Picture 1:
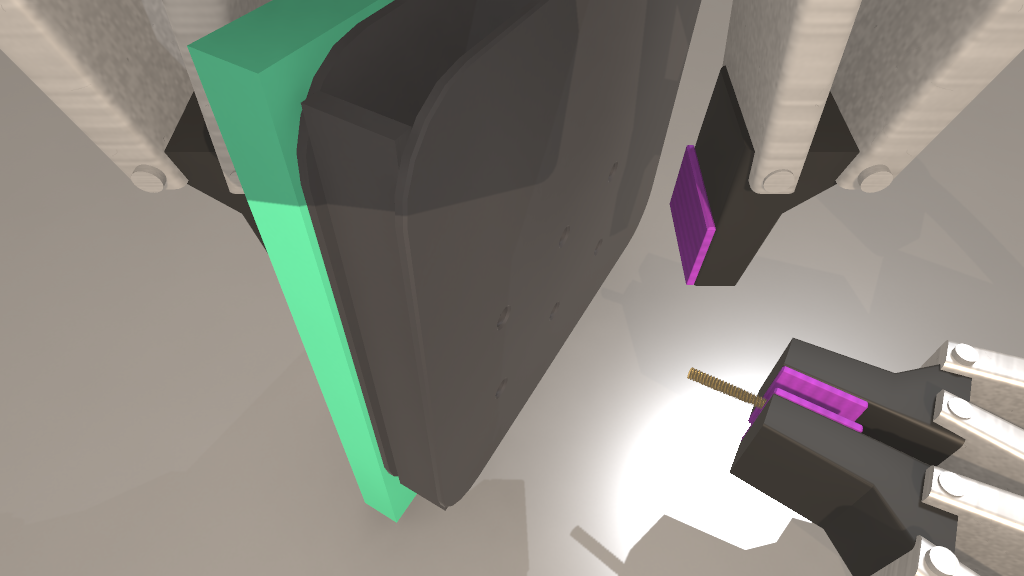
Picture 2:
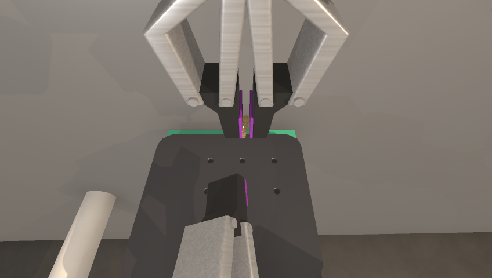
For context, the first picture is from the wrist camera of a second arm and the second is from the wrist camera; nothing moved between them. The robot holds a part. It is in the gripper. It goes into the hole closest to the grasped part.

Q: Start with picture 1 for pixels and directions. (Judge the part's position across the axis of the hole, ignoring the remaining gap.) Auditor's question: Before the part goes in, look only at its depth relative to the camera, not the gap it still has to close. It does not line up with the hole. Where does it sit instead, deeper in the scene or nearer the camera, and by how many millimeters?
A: Nearer the camera, 2.3 mm
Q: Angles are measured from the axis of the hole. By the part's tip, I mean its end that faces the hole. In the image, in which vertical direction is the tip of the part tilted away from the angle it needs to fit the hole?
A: Down
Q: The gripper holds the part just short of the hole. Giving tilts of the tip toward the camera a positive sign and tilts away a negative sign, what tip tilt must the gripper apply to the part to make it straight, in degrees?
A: +10°
